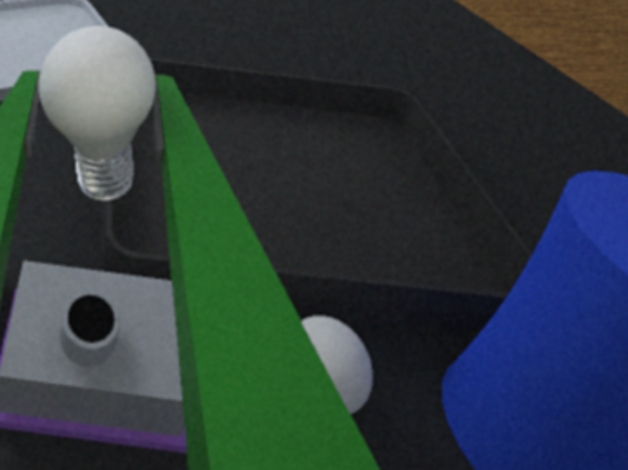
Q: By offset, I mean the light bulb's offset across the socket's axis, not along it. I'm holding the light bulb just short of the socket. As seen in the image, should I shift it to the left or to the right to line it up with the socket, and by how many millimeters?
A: To the right, 3 mm
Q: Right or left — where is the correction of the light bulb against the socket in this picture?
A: Right
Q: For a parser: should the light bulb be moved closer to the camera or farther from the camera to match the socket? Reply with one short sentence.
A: It should be moved farther from the camera.
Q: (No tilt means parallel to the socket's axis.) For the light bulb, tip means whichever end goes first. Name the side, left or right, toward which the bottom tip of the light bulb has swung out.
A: right
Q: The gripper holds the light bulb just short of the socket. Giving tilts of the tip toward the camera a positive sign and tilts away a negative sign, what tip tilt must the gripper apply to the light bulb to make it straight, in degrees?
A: +2°
